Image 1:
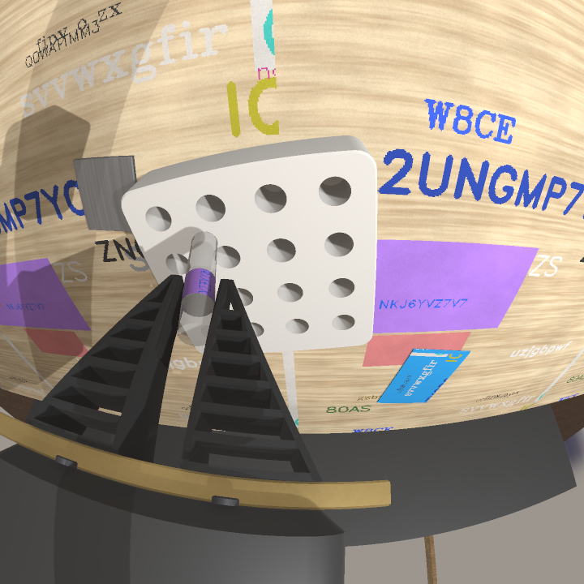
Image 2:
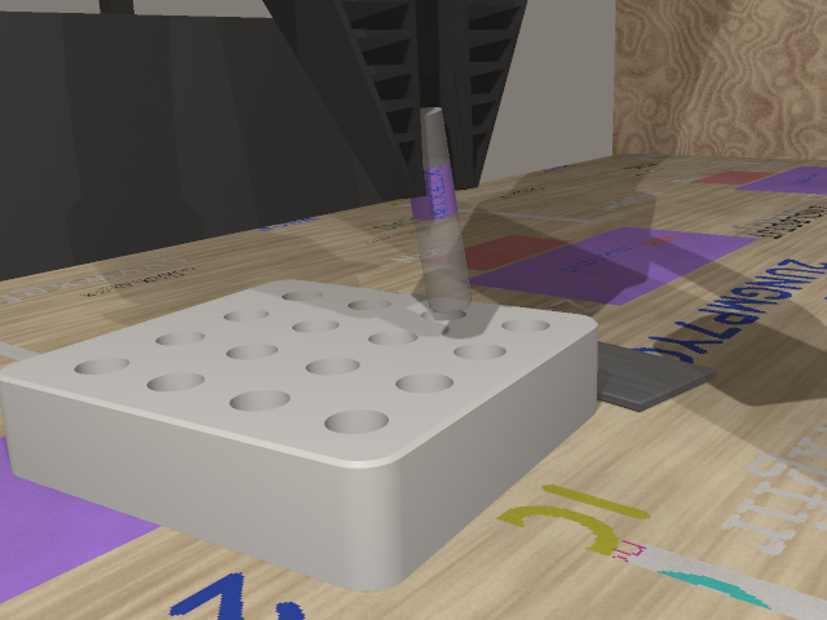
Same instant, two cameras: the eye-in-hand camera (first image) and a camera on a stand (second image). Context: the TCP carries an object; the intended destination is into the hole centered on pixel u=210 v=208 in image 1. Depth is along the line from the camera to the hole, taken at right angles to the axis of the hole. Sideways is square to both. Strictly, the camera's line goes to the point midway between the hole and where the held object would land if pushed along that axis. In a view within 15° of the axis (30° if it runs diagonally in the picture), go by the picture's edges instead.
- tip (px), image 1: (204, 241)
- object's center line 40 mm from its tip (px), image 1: (196, 319)
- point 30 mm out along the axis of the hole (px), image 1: (187, 252)
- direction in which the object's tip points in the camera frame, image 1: [-0.17, -0.70, 0.69]
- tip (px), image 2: (450, 305)
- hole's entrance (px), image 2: (479, 351)
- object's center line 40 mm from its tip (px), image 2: (422, 139)
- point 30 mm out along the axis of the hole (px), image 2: (477, 223)
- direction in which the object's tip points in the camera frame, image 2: [0.17, 0.91, 0.37]
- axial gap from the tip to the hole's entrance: 9.3 mm
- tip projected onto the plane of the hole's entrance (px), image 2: (451, 343)
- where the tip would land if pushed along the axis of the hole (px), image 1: (210, 229)

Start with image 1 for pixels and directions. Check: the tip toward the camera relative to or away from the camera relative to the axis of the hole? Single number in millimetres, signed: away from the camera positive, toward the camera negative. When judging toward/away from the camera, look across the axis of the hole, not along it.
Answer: 8.8

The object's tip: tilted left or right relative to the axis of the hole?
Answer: left

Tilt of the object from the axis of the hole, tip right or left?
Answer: left

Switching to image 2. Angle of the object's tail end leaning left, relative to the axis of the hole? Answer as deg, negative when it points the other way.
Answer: 8

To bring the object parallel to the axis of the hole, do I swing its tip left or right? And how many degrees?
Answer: left, 8°
